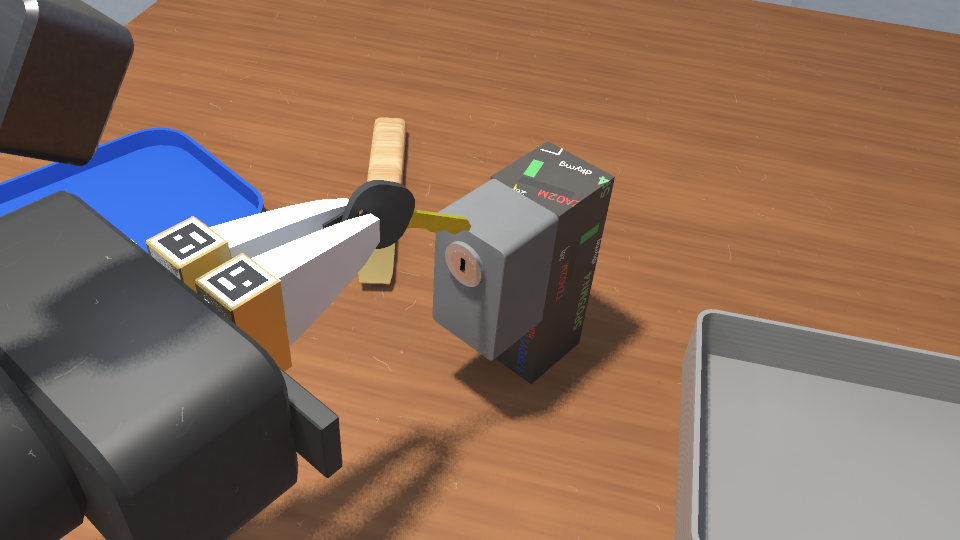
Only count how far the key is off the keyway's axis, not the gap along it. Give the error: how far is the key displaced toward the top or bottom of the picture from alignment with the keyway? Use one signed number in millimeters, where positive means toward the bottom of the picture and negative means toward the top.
-11.1 mm

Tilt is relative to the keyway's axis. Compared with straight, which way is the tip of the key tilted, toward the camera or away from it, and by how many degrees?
Away from the camera, 13°

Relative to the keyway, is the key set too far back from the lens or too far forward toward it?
Too far forward toward the lens, 23.1 mm.

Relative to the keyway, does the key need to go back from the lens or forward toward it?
Back from the lens, 23.1 mm.

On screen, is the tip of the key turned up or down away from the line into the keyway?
down

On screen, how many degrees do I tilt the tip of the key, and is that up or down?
29°, up

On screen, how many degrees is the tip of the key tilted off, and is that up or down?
29°, down
